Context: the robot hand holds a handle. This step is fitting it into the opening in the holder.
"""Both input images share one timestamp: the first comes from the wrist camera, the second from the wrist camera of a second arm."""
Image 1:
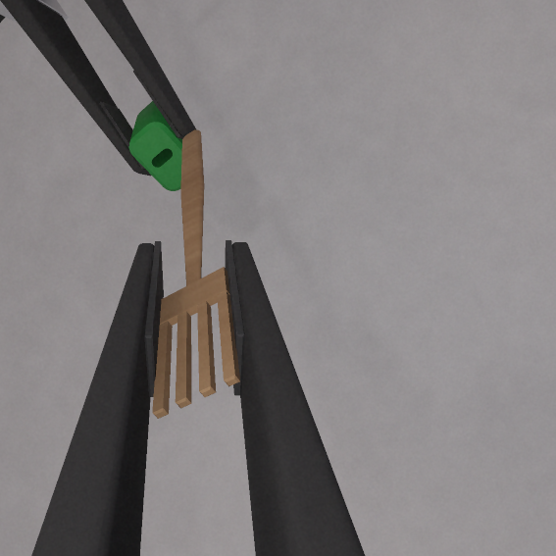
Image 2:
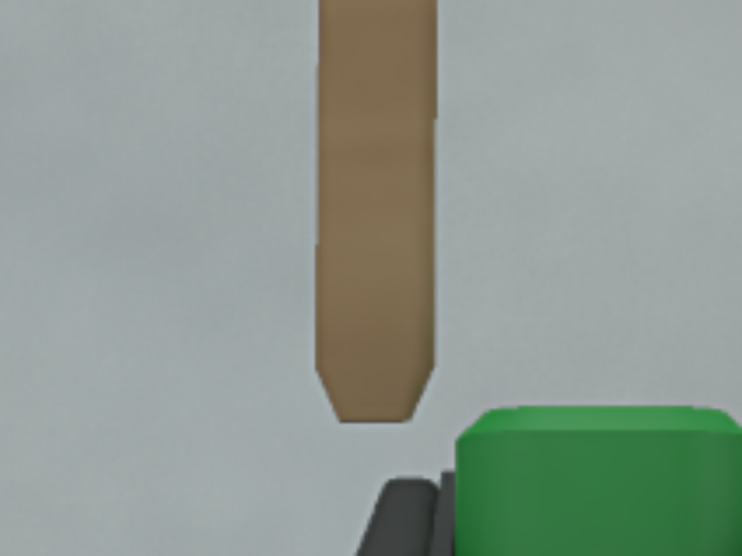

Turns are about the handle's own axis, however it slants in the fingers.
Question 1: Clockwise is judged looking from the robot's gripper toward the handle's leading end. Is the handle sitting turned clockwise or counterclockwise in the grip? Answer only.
counterclockwise
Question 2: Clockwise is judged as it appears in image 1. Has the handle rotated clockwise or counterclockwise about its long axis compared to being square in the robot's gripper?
counterclockwise
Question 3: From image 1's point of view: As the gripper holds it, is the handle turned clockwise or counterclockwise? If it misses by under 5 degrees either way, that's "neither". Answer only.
counterclockwise
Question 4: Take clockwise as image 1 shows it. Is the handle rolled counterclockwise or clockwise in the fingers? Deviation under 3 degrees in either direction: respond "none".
counterclockwise
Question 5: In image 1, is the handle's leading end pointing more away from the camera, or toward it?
away
